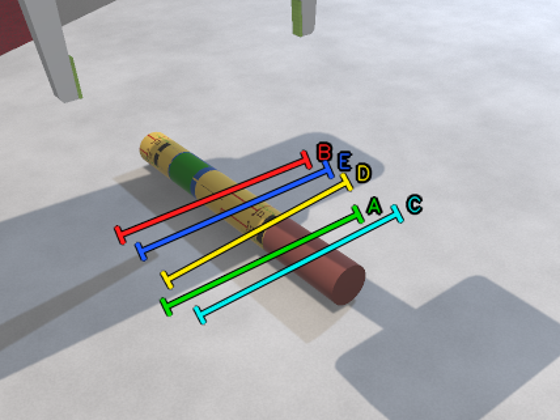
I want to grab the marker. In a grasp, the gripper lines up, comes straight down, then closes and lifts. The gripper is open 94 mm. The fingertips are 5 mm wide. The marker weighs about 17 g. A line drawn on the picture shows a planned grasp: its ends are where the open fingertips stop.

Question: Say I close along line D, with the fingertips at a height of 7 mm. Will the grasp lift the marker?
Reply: Yes
